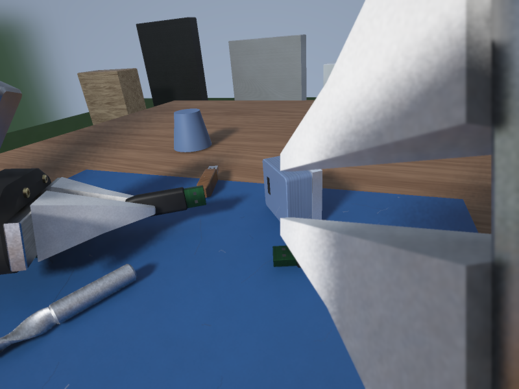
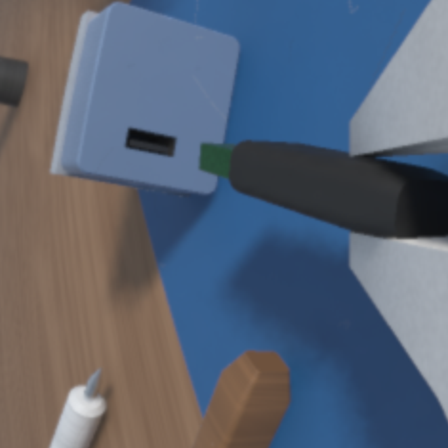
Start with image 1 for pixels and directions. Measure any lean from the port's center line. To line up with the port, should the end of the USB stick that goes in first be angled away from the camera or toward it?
away

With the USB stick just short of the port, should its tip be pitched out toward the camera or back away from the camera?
Back away from the camera

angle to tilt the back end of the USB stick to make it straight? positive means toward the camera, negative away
+7°

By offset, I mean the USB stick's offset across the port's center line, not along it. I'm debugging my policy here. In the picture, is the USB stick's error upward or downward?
Upward

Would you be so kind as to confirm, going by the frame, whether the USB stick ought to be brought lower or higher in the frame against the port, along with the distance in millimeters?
Lower, 3 mm

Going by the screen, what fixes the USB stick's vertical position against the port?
Bring it lower

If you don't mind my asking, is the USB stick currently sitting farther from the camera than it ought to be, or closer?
farther

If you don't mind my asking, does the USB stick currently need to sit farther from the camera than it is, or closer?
closer

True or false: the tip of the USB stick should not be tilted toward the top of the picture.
False

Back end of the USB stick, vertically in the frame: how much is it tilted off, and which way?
2°, up

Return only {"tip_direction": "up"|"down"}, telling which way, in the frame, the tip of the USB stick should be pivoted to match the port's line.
{"tip_direction": "up"}
